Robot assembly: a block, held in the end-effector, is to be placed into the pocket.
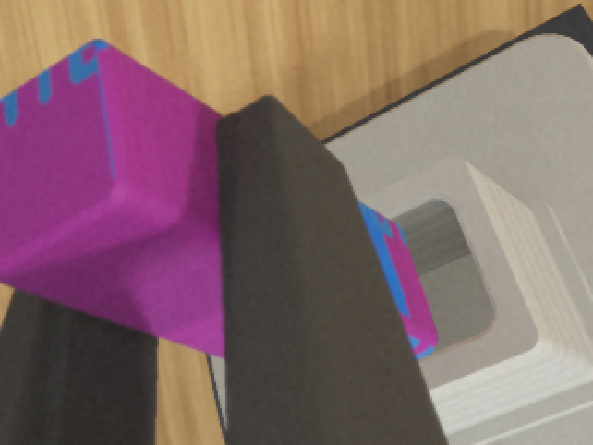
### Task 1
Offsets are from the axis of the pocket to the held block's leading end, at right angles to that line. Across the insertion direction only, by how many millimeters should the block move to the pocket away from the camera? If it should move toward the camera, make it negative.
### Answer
+1.4 mm
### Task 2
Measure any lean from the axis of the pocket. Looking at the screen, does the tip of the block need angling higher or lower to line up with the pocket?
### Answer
Higher
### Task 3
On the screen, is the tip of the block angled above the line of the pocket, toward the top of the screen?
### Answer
No
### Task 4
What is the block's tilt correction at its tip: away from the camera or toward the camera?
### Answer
The tip needs 2° away from the camera.
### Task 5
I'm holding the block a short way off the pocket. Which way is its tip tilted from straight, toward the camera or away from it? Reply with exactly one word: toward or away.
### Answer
toward
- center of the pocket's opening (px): [408, 282]
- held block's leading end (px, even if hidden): [362, 307]
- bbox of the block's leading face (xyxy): [296, 226, 438, 392]
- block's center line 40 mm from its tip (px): [118, 190]
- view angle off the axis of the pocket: 27°
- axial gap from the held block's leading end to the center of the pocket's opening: 10.4 mm
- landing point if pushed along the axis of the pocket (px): [405, 324]
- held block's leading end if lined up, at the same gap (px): [366, 263]
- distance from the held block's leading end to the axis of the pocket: 4.7 mm
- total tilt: 3°
